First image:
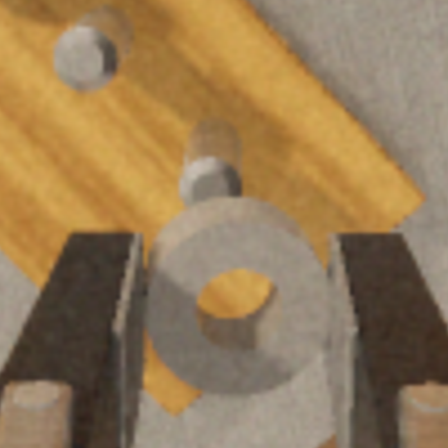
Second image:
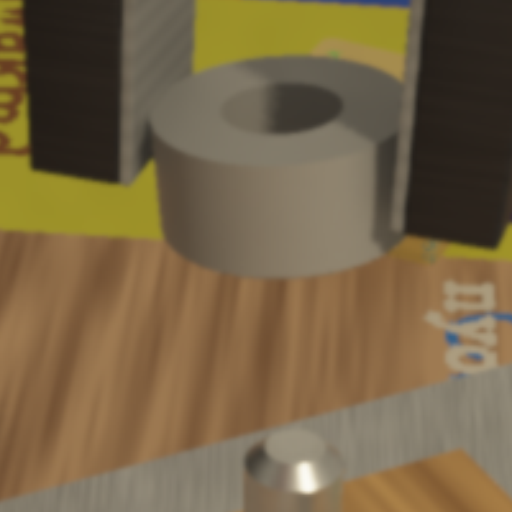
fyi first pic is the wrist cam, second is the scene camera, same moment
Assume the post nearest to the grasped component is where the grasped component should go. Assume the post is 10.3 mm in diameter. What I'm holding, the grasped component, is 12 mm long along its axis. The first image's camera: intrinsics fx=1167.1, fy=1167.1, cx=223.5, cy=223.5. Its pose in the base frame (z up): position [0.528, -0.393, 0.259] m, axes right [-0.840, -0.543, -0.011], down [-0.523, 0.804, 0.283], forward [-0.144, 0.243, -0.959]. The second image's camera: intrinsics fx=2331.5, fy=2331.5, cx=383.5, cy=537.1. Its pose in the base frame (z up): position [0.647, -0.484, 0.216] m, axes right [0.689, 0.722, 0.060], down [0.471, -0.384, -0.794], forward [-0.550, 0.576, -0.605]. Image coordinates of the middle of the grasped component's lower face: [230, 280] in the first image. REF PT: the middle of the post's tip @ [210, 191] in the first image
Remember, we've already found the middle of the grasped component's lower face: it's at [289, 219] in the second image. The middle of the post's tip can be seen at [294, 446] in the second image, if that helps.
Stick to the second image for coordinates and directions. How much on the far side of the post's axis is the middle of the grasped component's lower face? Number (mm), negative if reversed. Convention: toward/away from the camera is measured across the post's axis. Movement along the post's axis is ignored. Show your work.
The second image: leading end at [289, 219], post at [294, 446]
The first image: leading end at [230, 280], post at [210, 191]
Let g be the gap along the axis, d the offset away from the second image's camera, and s the offset to the right in the second image
s ≈ -1.6 mm
In the second image it looks 22.4 mm out along the axis: 0.82 g + 0.58 d = 22.4
In the first image it looks 12.4 mm out along the axis: 0.26 g + 0.91 d + 0.31 s = 12.4
Solving: g = 21.7 mm, d = 8.0 mm
Final answer: 8.0

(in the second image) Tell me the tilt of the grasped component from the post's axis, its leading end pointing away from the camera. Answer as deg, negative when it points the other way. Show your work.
If it were straight, the grasped component would be seen about 60° from end-on
It's seen about 63° from end-on
Its rear end leans 63 - 60 = 3° further from the camera, so its leading end points nearer to the camera
Final answer: -3

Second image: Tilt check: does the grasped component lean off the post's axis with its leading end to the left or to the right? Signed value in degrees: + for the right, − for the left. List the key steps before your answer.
Leading end at [289, 219]
10 mm back along its center line: [283, 126]
If it were straight, that would be at [292, 128]
The difference has a component of 9.9 px to the left
At about 10.37 px/mm, that's 9.9 / 10.37 = 1.0 mm
Its rear end leans asin(1.0 / 10) = 6° that way, so its leading end points to the right
Final answer: 6
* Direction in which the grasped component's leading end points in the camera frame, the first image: [-0.09, -0.30, 0.95]
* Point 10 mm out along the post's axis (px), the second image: [298, 364]
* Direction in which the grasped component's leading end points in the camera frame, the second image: [0.04, 0.82, 0.57]
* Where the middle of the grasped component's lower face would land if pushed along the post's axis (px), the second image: [281, 402]
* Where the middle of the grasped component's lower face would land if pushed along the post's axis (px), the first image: [231, 235]
